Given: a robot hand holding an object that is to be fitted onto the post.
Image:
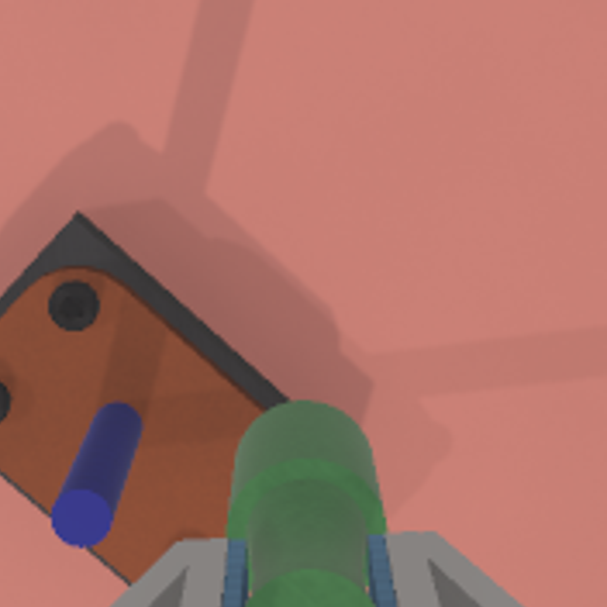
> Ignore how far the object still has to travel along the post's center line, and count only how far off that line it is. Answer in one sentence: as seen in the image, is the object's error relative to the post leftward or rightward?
Its error is rightward.
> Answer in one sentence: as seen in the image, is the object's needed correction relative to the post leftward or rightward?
Its needed correction is leftward.
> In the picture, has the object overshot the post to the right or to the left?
It has overshot to the right.
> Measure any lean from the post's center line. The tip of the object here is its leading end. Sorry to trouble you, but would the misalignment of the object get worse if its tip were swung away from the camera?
Yes
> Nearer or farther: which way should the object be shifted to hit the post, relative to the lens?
Farther
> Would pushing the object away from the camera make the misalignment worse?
No
